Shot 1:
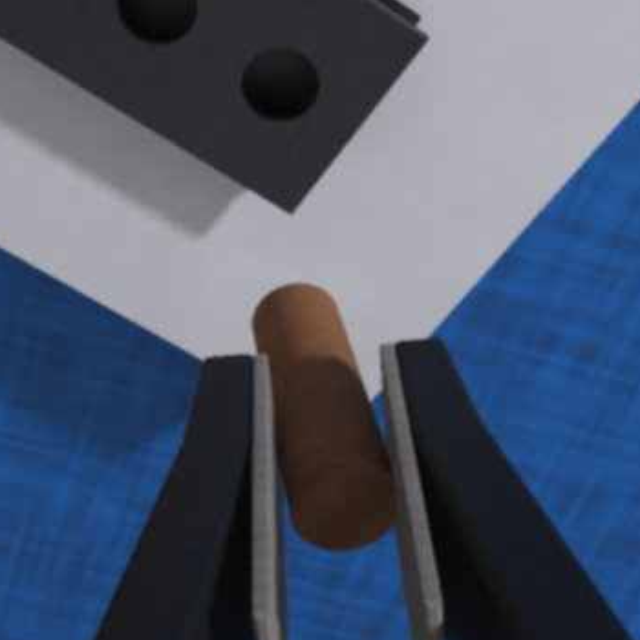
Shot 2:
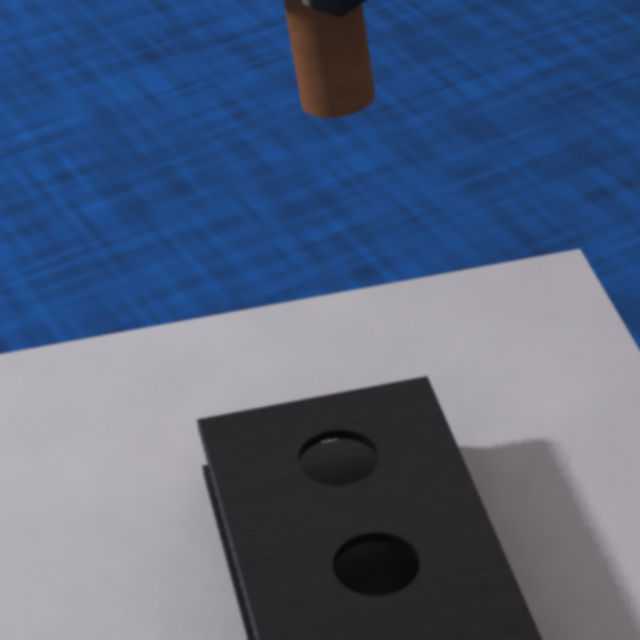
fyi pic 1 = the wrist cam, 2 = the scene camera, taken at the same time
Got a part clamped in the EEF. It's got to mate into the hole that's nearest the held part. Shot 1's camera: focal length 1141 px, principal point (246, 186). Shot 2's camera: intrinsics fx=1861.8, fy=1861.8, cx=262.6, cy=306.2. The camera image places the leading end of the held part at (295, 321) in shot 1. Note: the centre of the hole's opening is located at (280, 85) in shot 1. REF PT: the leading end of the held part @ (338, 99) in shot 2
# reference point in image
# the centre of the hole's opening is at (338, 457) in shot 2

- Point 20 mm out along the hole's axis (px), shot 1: (282, 122)
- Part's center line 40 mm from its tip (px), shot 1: (345, 504)
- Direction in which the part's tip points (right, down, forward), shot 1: [-0.10, -0.42, 0.90]
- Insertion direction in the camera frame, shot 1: [0.01, -0.44, 0.90]
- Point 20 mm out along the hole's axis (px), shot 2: (334, 381)
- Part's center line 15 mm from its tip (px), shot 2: (326, 22)
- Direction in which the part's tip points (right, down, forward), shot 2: [0.16, 0.81, 0.56]
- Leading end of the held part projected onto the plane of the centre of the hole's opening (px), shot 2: (355, 440)
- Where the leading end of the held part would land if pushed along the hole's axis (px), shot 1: (284, 111)

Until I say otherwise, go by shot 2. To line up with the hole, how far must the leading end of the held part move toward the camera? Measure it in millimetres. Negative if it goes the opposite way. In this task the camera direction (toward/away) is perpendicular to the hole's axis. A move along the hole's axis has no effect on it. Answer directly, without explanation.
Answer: 5

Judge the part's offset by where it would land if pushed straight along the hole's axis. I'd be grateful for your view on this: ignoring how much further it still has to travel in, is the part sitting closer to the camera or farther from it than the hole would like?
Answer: farther

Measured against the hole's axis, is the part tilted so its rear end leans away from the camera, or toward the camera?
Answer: Away

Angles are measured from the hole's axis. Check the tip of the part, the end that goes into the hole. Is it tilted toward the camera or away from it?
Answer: Toward the camera

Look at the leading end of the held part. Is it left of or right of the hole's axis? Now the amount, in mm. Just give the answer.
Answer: Right, 4 mm

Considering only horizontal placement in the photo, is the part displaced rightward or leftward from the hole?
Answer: It's displaced rightward.

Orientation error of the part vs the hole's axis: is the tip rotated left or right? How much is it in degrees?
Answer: Right, 6°

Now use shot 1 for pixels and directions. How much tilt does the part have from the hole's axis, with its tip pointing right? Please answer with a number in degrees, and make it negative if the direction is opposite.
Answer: -6

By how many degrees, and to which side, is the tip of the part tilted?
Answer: 6° to the left
